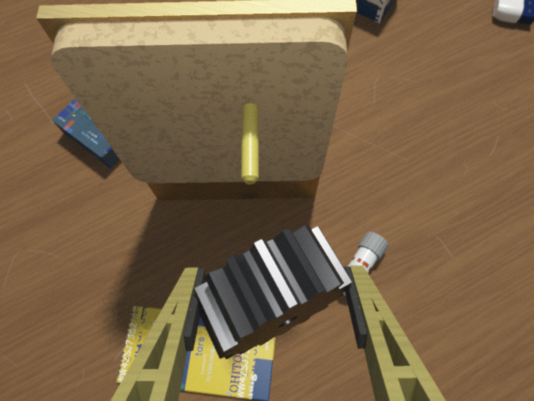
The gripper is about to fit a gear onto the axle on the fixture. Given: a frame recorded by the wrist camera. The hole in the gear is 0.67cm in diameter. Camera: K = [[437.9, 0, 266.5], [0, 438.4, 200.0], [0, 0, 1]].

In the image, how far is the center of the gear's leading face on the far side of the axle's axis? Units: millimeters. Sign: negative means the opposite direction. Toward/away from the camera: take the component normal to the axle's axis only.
-12

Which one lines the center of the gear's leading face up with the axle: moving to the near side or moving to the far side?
far side

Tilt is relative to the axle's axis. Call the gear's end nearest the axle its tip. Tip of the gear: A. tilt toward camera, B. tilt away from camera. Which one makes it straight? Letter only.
A

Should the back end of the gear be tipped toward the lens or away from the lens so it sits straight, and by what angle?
Away from the lens, 4.0°

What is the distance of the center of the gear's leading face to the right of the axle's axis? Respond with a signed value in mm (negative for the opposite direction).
3

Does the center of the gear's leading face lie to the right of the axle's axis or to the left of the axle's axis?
right
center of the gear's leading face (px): (258, 266)
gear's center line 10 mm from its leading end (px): (273, 294)
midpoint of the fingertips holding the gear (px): (274, 274)
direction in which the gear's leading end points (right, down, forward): [-0.47, -0.80, 0.37]
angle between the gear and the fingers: 44.1°
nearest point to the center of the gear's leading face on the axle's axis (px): (249, 274)
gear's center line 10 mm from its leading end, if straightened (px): (258, 298)
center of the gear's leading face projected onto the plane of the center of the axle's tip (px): (257, 168)
